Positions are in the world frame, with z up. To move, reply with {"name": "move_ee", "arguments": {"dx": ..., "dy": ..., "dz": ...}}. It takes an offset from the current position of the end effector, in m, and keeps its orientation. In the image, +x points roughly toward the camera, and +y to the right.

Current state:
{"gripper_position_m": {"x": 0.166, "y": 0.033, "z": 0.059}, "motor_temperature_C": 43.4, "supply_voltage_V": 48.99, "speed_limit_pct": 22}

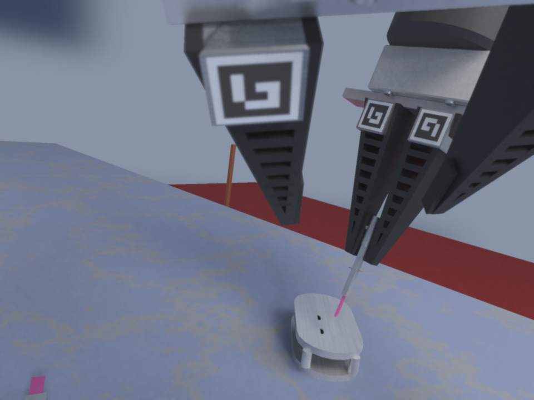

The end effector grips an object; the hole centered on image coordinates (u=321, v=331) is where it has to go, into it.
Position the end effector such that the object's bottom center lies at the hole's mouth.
{"name": "move_ee", "arguments": {"dx": -0.002, "dy": -0.006, "dz": -0.011}}
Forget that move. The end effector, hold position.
{"name": "move_ee", "arguments": {"dx": 0.000, "dy": 0.000, "dz": 0.000}}
